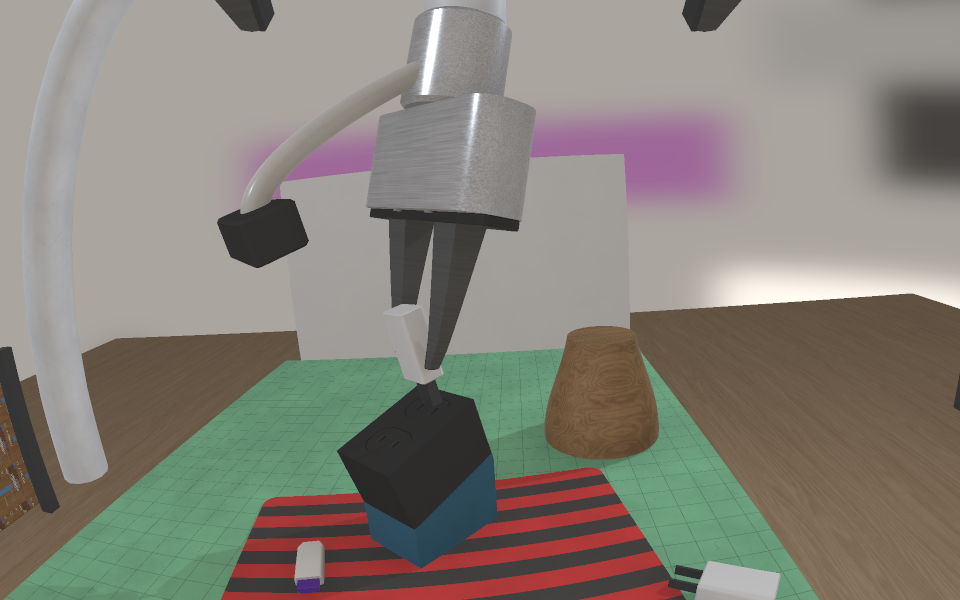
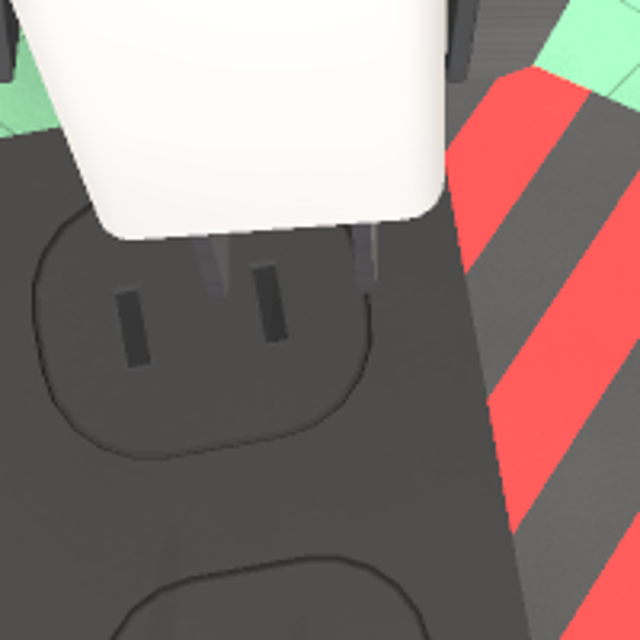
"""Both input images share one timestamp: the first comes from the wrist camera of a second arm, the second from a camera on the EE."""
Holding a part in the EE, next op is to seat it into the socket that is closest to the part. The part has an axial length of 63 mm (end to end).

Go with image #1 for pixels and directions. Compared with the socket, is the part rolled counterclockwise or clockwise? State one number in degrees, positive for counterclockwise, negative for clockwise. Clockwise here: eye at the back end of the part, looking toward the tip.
-10.3
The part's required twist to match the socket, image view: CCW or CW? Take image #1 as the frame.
CCW
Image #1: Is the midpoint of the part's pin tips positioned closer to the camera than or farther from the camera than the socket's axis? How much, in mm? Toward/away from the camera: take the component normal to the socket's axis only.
6.7 mm closer
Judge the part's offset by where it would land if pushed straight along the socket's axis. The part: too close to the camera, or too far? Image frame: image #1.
Too close
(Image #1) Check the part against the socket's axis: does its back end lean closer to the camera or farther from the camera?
farther
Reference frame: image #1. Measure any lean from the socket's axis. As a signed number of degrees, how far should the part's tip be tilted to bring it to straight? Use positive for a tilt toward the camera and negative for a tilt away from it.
-9.8°
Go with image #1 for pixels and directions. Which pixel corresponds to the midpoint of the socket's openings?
[427, 408]
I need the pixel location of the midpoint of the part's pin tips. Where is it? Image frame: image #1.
[432, 402]
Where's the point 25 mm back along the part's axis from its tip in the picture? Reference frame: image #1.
[420, 366]
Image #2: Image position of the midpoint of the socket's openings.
[201, 315]
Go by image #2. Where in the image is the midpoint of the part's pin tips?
[293, 264]
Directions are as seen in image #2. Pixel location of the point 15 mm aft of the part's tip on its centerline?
[273, 156]
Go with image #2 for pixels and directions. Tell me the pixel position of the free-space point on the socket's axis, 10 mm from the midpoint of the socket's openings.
[199, 265]
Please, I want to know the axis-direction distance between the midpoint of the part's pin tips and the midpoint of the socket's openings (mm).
6.7
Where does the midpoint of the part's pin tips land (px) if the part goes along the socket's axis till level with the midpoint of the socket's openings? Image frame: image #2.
[290, 297]
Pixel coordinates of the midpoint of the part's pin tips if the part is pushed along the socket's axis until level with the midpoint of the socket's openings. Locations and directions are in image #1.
[435, 411]
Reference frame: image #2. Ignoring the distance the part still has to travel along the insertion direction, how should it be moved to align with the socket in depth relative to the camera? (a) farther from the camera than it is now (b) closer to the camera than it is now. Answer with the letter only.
b
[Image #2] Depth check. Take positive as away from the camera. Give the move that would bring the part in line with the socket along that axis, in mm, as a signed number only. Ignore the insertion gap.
-1.8
